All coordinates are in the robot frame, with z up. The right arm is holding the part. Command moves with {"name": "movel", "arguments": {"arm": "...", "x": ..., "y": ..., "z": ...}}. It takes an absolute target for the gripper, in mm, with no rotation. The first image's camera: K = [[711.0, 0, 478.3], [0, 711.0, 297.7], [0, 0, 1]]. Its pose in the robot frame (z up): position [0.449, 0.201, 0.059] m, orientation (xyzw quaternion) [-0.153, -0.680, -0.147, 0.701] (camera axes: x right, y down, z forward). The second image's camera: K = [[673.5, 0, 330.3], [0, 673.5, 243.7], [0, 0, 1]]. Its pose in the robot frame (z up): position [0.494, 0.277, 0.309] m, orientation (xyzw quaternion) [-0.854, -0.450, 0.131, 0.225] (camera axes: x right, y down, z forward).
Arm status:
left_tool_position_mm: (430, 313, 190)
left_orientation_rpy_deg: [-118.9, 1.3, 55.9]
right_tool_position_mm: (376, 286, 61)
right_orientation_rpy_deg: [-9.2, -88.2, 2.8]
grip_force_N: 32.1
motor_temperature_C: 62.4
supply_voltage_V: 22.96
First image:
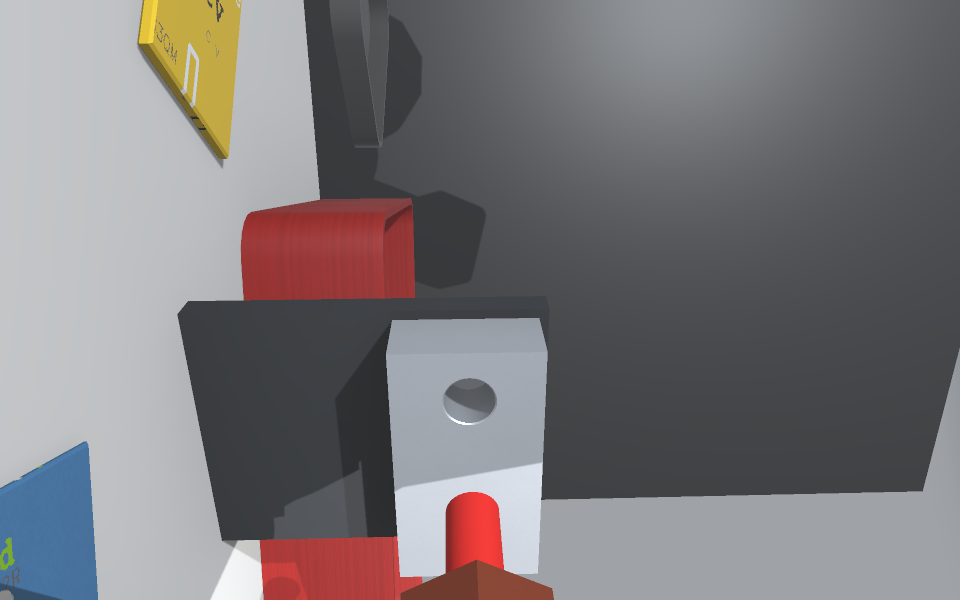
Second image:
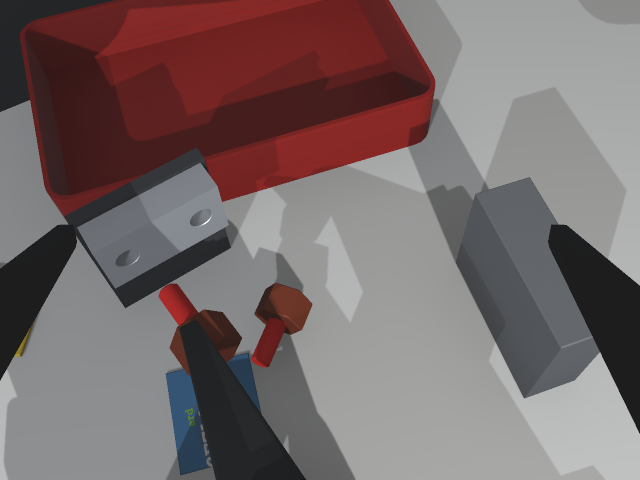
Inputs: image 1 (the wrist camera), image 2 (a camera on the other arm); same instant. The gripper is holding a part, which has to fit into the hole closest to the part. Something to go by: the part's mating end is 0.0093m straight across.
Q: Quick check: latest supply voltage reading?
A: 22.96 V
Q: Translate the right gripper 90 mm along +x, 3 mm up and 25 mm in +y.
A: {"name": "movel", "arguments": {"arm": "right", "x": 466, "y": 311, "z": 64}}
